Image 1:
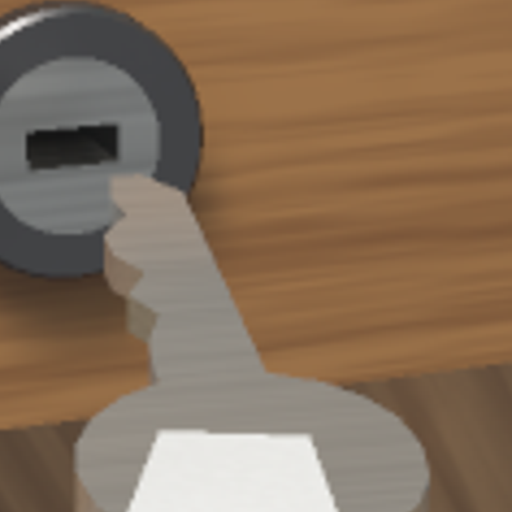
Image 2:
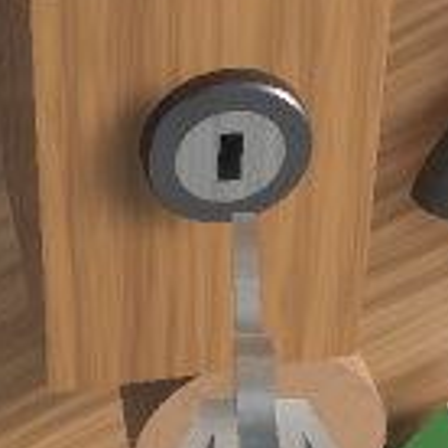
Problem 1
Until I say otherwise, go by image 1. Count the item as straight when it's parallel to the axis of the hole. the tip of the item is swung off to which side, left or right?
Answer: right

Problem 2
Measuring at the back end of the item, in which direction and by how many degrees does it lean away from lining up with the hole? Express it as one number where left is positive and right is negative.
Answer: +6.5°

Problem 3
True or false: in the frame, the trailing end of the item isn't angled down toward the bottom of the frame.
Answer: False

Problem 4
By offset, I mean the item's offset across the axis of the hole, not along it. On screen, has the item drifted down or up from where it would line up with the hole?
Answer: Down

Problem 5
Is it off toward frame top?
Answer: No

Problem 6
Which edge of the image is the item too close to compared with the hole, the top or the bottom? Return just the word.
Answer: bottom
